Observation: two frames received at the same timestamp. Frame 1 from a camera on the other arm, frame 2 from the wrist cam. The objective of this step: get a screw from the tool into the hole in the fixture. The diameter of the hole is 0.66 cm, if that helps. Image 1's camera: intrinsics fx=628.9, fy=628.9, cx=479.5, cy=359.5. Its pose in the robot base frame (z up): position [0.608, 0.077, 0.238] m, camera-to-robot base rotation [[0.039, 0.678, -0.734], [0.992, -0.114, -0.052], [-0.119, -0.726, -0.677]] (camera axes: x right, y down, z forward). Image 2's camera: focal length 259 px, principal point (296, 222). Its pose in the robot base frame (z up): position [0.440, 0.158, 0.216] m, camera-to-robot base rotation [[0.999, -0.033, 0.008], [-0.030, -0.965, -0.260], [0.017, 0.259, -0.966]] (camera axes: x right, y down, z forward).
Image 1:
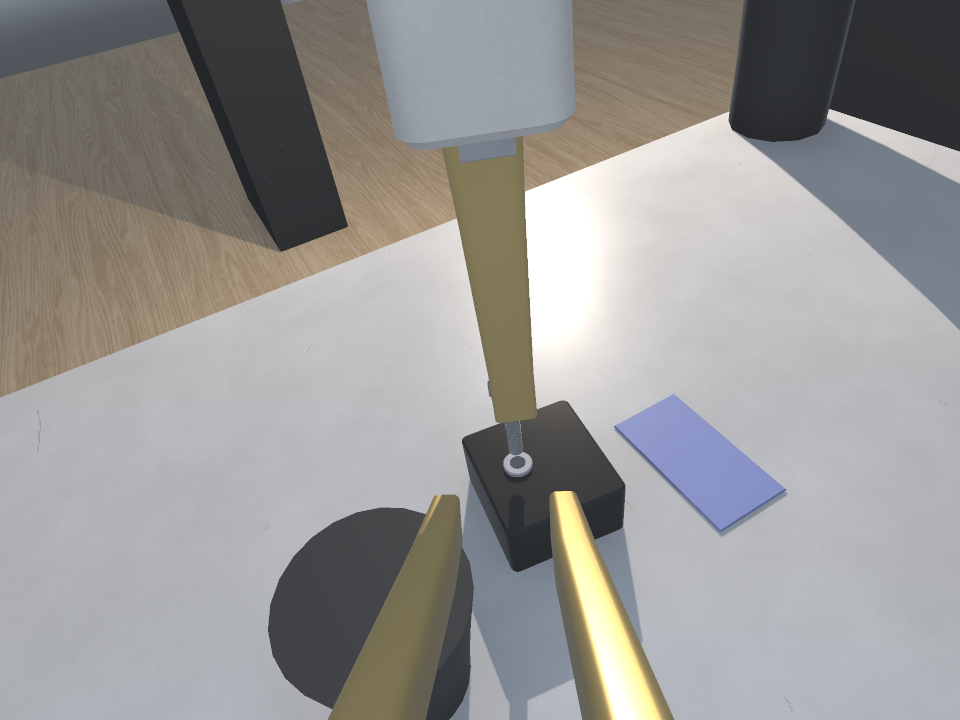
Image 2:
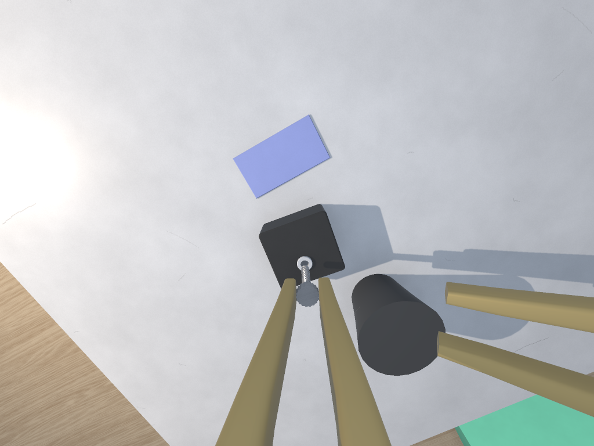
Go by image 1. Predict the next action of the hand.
It's lined up and straight, so push it straight in.
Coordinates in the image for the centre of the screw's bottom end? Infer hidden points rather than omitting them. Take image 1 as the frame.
(516, 450)
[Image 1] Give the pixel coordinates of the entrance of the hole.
(517, 462)
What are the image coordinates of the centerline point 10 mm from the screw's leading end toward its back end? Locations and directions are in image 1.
(513, 433)
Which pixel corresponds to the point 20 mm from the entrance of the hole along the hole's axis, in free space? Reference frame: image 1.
(513, 430)
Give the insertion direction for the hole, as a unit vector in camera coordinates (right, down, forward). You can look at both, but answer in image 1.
[0.12, 0.73, 0.68]
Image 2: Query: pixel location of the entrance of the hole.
(304, 264)
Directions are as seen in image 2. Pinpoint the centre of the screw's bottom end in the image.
(305, 268)
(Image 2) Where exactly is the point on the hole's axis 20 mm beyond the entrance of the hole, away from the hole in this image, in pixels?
(306, 275)
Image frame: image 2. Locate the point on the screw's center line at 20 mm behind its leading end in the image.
(306, 281)
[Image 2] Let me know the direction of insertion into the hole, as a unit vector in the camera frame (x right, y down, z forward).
[-0.02, -0.26, 0.97]
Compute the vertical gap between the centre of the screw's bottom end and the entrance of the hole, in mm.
7.9
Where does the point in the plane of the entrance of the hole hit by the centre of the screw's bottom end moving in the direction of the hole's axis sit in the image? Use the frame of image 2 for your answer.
(304, 264)
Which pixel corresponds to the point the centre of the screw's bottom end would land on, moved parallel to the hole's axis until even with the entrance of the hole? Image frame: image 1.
(517, 462)
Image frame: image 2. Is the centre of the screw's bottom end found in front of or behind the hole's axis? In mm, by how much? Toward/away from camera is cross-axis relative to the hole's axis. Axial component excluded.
0.0 mm
